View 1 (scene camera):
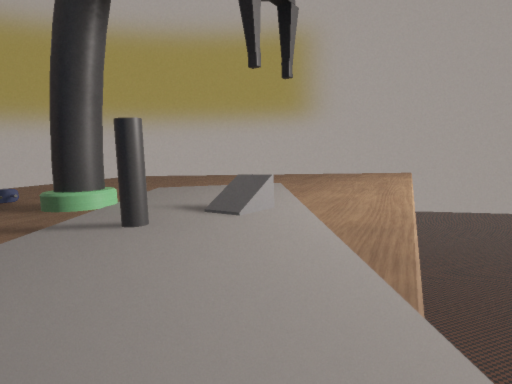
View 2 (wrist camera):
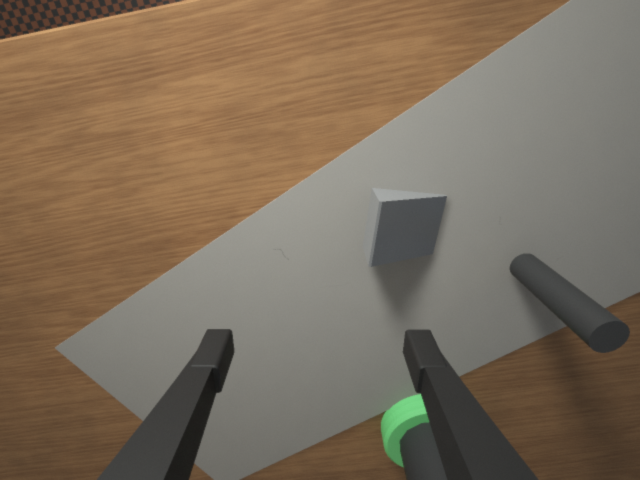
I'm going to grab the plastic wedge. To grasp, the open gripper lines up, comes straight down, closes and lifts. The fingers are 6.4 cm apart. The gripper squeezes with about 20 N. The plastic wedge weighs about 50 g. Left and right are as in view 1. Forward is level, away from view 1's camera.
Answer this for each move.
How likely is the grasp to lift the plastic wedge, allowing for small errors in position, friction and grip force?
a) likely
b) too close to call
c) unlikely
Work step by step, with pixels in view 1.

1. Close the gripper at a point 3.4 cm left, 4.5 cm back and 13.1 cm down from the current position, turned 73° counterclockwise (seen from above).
Open fingertips: (229, 188) and (265, 191)
Their height above the table: 2.1 cm
Way in: clear.
The fingers overlap it by 1.1 cm from their tips.
Width at the pads: 5.0 cm
Once gripped, the pads press on it about 15° from head-on.
Weight: about 50 g
Center of mass: (244, 197), 0.3 cm horizontally from the middle of where it's gripped
The pads can hold that.
Answer: a
